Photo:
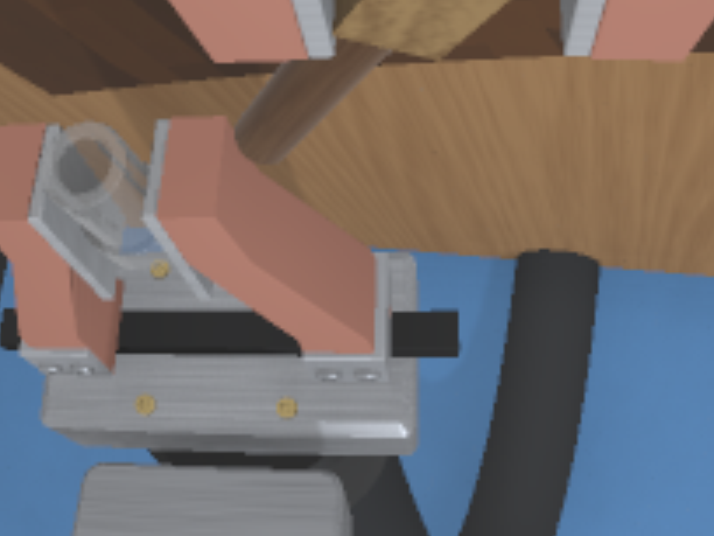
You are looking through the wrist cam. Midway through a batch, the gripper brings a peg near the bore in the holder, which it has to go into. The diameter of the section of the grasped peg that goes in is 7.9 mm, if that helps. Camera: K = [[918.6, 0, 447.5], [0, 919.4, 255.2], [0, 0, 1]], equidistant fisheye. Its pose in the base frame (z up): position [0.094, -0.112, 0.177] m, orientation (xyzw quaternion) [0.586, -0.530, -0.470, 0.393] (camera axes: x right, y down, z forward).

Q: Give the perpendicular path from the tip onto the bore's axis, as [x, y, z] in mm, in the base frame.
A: [0.0, 29.6, 2.8]

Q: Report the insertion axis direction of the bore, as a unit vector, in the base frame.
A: [-1.00, 0.00, 0.02]

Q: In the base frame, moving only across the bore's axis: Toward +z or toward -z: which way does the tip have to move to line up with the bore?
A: +z

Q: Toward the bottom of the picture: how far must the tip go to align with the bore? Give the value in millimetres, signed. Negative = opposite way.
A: -1.2

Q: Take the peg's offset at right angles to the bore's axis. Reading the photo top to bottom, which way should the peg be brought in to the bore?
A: Toward the top

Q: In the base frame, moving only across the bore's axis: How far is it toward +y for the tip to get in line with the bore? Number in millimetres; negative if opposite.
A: 29.6

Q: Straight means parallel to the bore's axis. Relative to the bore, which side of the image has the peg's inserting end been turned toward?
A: Left

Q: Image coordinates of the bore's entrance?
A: [81, 163]

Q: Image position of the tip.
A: [261, 138]

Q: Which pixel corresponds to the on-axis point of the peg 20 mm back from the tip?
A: [316, 76]

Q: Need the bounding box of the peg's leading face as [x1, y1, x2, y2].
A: [238, 116, 284, 161]

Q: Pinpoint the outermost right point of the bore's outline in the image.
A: [108, 163]

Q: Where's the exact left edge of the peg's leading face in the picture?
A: [238, 134]

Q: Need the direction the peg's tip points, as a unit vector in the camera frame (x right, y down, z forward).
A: [-0.48, 0.24, 0.84]

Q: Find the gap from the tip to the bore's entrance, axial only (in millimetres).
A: 10.4
